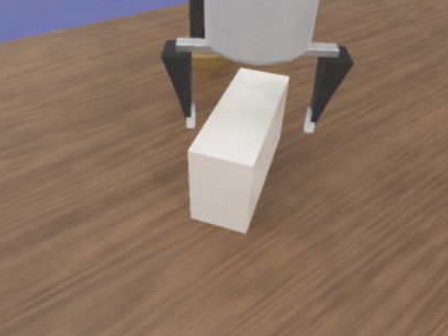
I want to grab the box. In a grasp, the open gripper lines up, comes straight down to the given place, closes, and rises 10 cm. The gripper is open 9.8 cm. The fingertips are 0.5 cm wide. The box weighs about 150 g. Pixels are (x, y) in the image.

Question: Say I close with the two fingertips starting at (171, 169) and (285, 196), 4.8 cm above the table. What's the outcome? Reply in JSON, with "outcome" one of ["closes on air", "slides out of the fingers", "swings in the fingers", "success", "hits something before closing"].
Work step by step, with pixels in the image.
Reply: Way in: clear.
The fingers overlap it by 3.2 cm from their tips.
Width at the pads: 5.1 cm
Once gripped, the pads press on it head-on.
Weight: about 150 g
Center of mass: (243, 142), 6.5 cm horizontally from the middle of where it's gripped
The pads can hold that.
Answer: {"outcome": "success"}
